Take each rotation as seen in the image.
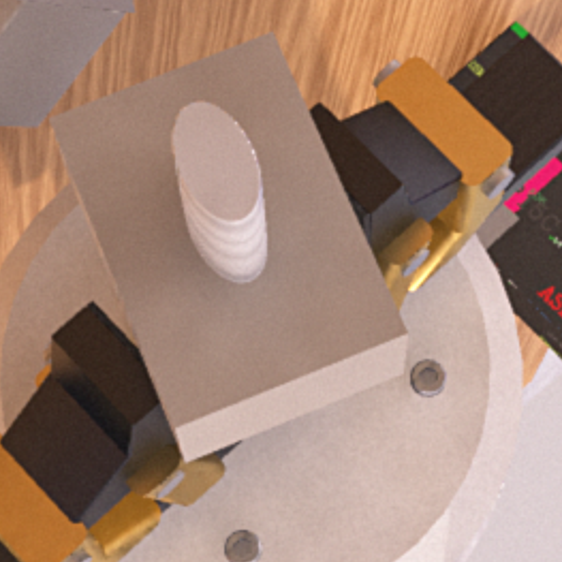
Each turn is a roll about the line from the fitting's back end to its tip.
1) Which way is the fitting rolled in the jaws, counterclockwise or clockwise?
clockwise
